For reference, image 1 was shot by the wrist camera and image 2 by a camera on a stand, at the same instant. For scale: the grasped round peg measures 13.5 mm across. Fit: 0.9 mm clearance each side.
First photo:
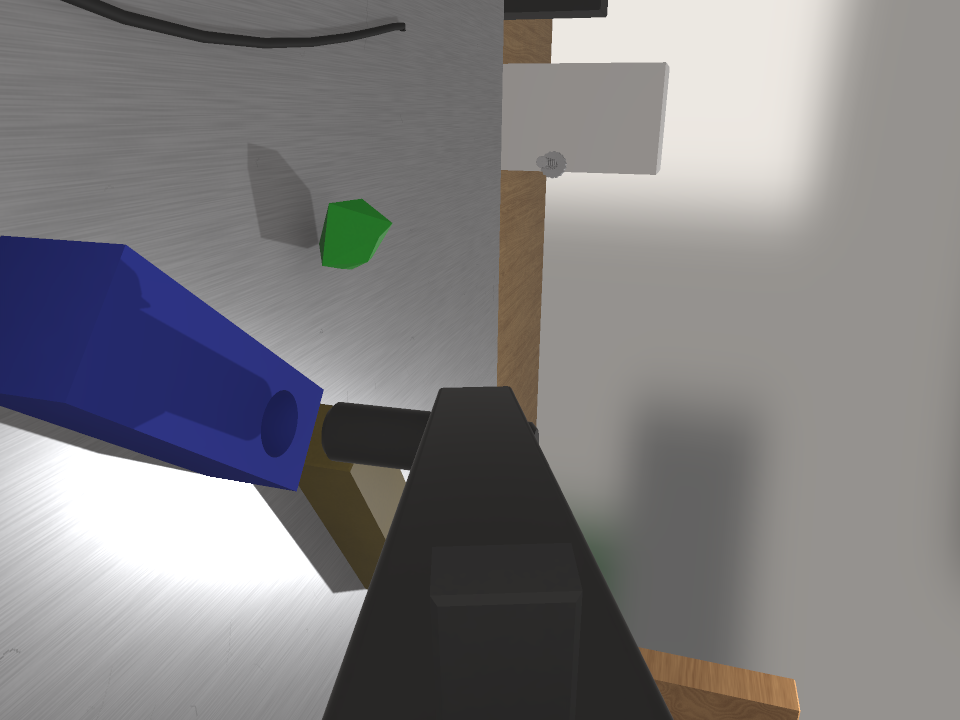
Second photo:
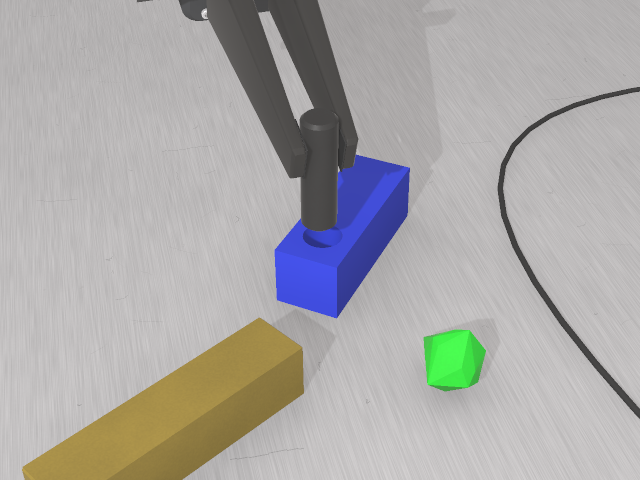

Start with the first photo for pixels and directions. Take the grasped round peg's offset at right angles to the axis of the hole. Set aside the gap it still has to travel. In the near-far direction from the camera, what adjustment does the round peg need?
Move it nearer the camera.
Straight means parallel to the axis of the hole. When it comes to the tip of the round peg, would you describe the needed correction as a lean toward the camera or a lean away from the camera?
Away
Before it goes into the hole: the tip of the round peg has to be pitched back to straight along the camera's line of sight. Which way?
Away from the lens
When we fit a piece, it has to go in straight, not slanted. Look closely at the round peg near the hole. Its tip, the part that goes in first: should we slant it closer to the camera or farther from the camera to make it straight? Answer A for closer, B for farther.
B
